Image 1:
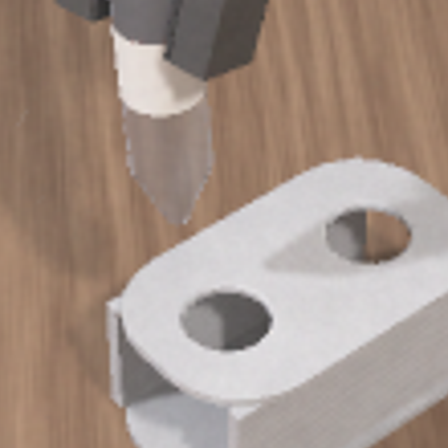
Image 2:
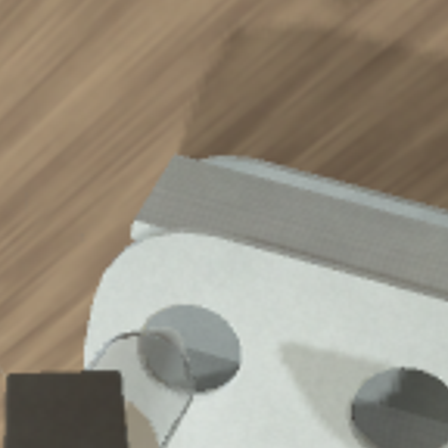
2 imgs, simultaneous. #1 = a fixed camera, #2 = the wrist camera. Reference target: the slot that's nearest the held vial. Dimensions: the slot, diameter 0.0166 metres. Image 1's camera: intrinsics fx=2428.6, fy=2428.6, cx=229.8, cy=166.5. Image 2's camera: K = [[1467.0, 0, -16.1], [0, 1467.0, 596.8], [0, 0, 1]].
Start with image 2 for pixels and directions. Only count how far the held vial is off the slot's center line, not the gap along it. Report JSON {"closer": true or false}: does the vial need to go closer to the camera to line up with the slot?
{"closer": false}
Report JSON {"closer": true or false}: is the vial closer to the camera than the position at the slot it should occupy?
{"closer": true}
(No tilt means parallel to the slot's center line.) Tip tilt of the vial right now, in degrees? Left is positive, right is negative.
-3°
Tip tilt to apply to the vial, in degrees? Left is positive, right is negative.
+3°
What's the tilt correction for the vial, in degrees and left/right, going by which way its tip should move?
3° left
